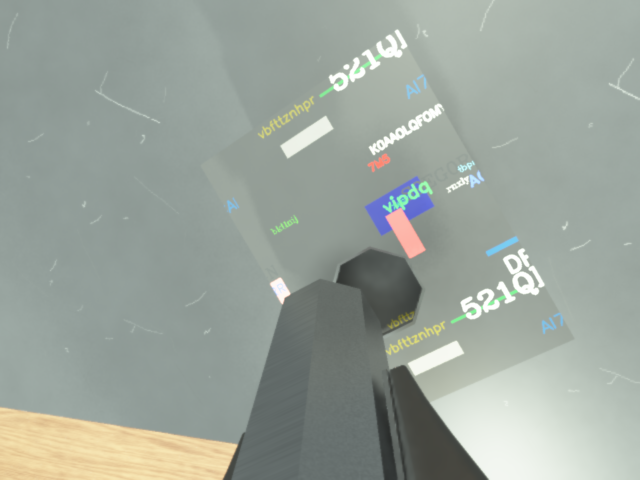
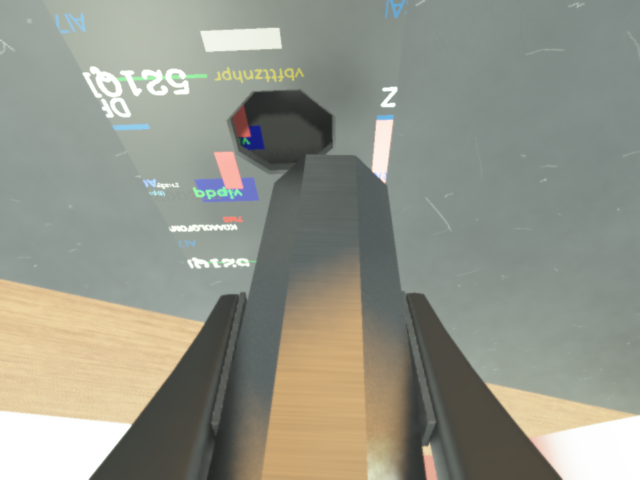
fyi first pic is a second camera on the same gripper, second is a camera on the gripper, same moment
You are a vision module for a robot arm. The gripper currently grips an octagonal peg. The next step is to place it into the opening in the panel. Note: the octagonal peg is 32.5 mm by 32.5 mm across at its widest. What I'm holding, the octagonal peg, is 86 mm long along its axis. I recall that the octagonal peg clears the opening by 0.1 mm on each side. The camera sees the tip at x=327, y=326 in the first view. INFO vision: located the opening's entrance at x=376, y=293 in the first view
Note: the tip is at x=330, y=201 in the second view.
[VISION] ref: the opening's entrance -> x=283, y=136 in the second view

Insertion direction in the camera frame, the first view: [0.19, -0.14, 0.97]
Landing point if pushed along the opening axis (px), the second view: x=328, y=142
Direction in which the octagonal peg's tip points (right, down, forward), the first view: [0.04, -0.30, 0.95]
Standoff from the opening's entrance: 26.0 mm
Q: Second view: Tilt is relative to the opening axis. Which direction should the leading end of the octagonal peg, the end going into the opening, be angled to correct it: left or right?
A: left
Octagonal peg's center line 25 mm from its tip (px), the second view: x=327, y=260
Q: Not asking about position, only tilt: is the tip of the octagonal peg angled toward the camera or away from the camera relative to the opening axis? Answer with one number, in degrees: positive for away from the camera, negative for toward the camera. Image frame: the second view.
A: 12
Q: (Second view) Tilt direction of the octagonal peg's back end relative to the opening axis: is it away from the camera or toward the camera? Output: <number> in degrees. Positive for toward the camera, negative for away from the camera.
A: 12
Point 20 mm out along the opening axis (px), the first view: x=372, y=309
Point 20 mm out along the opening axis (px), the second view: x=280, y=180
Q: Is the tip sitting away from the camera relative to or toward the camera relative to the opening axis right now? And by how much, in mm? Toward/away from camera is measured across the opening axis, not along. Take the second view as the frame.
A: Away, 2.2 mm
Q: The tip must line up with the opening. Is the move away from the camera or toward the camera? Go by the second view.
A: Toward
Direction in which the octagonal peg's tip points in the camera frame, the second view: [0.05, -0.67, 0.74]
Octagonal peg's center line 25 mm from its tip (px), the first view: x=324, y=371
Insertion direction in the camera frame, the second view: [0.00, -0.81, 0.59]
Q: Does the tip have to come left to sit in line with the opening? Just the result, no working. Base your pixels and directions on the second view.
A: Yes
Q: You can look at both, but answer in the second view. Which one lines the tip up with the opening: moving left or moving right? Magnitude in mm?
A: Left, 15.2 mm
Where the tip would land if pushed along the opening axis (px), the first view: x=338, y=303
